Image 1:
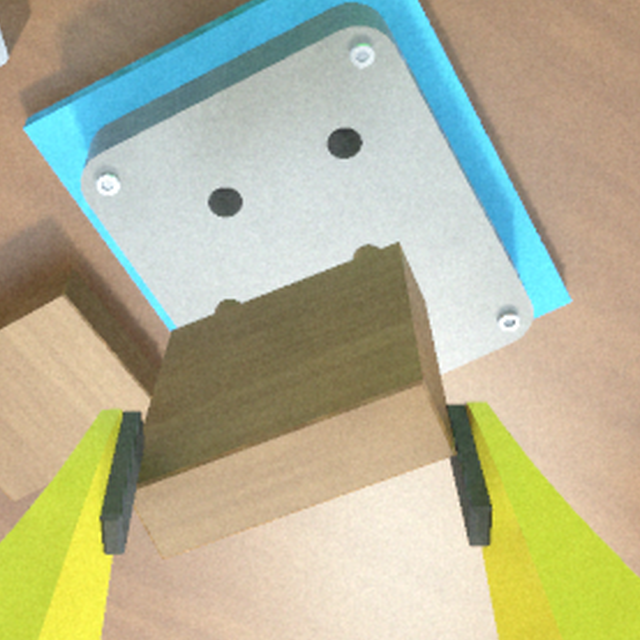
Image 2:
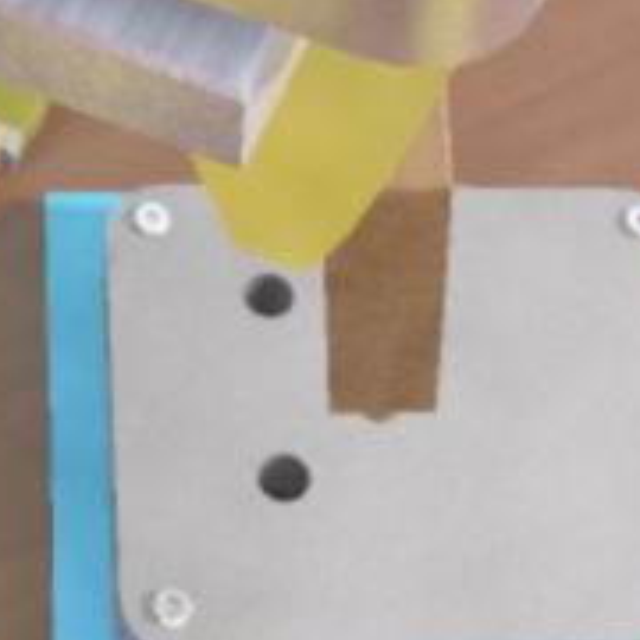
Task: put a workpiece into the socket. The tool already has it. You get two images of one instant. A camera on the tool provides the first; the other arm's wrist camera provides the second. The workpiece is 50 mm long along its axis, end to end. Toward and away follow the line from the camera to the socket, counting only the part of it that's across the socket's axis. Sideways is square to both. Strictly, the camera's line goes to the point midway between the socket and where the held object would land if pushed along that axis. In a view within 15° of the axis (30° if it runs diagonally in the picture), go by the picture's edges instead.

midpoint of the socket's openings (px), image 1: (284, 173)
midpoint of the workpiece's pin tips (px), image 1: (299, 285)
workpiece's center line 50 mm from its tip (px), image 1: (288, 472)
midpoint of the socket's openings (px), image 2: (276, 384)
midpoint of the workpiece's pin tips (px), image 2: (377, 301)
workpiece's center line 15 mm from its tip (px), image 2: (377, 226)
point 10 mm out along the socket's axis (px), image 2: (288, 343)
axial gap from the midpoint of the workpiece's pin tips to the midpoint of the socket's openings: 23.8 mm
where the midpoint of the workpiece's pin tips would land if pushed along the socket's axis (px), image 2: (339, 402)
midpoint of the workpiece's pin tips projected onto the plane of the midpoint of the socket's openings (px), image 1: (292, 210)
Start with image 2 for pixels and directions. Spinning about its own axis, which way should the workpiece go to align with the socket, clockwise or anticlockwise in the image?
It should go anticlockwise.
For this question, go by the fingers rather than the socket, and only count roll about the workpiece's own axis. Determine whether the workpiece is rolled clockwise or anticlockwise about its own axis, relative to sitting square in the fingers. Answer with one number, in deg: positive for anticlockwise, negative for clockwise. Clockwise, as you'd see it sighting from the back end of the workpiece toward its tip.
23
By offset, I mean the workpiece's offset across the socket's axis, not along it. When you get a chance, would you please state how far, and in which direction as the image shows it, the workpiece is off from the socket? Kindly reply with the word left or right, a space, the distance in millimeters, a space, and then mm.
right 7.7 mm
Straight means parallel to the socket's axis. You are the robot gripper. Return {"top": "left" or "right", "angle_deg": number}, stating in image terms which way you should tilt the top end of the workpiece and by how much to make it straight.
{"top": "right", "angle_deg": 10}
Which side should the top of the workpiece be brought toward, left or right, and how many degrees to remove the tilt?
Right, 10°
